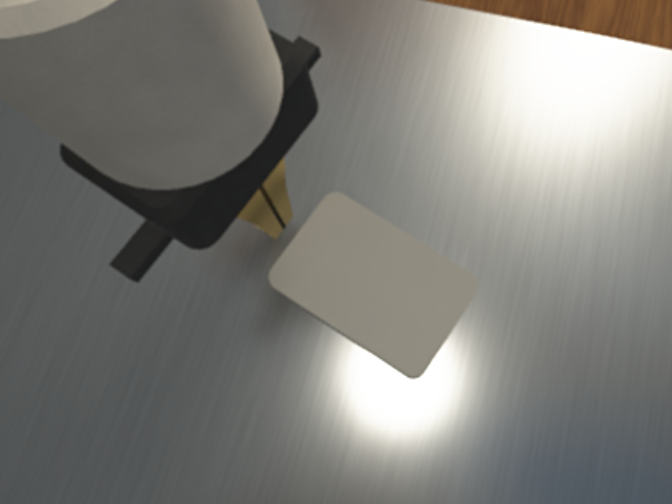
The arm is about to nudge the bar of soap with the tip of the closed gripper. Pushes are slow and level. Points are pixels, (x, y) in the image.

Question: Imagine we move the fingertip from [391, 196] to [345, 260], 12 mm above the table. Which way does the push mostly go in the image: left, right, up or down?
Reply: down

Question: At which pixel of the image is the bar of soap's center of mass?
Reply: [374, 286]

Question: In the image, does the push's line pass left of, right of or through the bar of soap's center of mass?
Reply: Left of it

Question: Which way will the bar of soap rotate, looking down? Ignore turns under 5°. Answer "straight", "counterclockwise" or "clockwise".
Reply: counterclockwise
